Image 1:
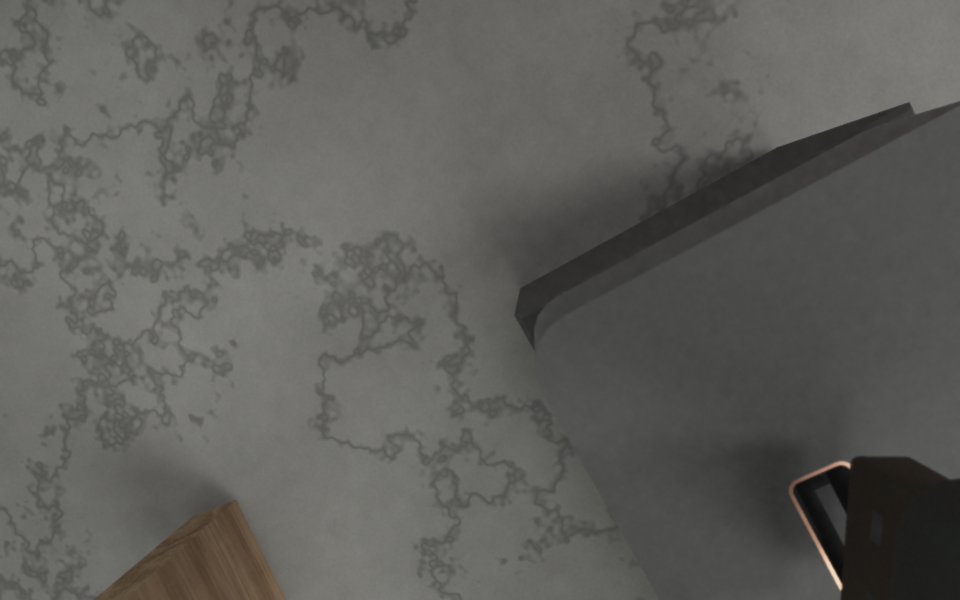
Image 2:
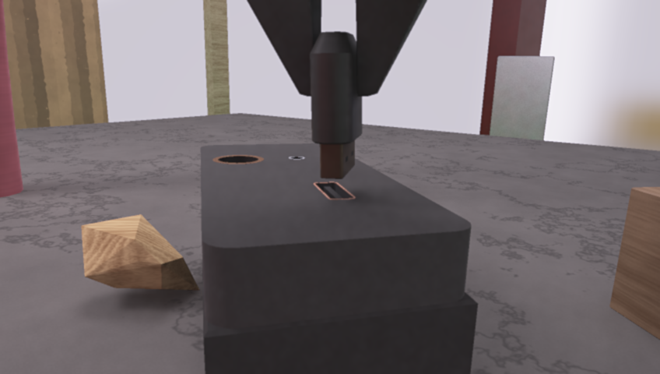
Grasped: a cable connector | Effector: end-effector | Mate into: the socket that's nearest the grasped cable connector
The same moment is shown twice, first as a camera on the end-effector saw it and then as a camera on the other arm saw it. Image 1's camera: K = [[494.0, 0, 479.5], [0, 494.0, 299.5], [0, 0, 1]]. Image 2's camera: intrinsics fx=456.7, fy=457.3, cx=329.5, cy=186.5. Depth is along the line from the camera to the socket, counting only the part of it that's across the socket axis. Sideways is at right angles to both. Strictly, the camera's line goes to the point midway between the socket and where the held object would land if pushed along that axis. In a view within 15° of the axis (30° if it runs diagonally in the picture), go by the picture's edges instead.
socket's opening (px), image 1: (854, 543)
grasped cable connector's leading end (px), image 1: (874, 542)
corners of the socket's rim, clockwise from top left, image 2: (314, 183), (335, 182), (354, 198), (330, 199)
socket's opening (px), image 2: (333, 190)
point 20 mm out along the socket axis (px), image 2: (334, 131)

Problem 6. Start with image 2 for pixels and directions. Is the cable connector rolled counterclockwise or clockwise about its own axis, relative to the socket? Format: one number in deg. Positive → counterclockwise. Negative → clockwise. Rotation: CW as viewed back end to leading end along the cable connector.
-28
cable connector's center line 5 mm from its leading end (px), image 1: (907, 569)
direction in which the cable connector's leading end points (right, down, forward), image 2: [0.01, 0.97, 0.25]
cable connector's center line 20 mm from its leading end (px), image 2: (338, 108)
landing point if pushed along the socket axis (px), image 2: (338, 194)

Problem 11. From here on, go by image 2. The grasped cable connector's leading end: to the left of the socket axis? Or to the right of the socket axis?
right

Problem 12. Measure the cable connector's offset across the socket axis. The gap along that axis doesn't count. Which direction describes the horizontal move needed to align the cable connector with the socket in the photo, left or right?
Left

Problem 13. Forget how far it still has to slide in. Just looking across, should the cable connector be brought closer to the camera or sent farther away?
farther away

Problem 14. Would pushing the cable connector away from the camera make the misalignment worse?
No
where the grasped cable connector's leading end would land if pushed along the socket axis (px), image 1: (835, 506)
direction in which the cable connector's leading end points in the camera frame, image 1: [0.07, -0.12, 0.99]

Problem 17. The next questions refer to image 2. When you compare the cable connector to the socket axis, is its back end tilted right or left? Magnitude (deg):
2° left

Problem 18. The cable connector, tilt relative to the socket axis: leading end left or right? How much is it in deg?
2° right
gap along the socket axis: 7.8 mm
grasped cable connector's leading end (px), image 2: (338, 171)

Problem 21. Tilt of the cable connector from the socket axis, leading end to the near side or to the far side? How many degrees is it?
1° to the far side

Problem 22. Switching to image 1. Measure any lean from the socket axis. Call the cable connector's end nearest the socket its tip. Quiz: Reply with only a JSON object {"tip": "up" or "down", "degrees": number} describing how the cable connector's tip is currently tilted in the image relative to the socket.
{"tip": "down", "degrees": 2}

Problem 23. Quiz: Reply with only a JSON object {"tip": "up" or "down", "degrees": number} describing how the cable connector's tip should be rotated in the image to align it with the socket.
{"tip": "up", "degrees": 2}

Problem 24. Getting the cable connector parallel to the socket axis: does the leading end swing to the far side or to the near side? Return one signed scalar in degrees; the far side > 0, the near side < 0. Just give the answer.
1
